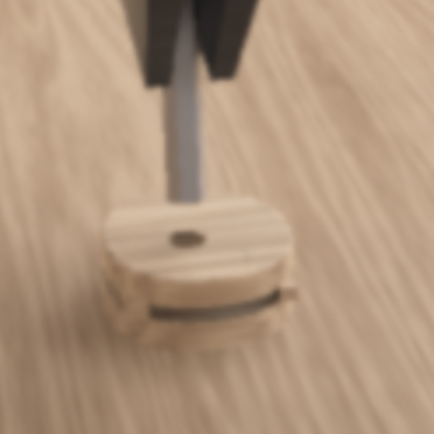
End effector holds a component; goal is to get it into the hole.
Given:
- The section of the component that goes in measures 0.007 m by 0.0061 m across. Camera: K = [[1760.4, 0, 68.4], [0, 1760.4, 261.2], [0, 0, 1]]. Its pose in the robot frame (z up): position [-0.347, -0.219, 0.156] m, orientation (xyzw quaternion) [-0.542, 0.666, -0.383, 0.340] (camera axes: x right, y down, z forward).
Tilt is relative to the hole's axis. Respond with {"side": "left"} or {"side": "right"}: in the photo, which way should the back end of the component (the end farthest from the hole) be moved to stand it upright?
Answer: {"side": "right"}
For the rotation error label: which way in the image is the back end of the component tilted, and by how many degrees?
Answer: Left, 2°
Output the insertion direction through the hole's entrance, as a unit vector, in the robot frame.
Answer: [0.00, 0.00, -1.00]
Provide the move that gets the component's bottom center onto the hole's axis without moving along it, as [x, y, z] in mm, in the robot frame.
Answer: [0.0, 0.1, 0.0]
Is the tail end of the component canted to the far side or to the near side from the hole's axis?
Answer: Far side
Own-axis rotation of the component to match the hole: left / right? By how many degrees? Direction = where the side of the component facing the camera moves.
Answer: Unclear from this view: probably between 18° left and 22° right. A closer look or another angle would help.
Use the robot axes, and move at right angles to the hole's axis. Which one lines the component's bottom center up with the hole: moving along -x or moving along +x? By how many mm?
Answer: 0.0 mm
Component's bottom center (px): (186, 201)
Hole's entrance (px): (186, 239)
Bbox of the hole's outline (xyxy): [166, 230, 206, 248]
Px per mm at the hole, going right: 5.8
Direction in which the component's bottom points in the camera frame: [0.06, 0.97, 0.23]
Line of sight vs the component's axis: 79°
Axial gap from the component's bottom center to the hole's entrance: 7.2 mm
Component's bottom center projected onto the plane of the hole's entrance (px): (186, 239)
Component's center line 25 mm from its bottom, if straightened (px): (185, 65)
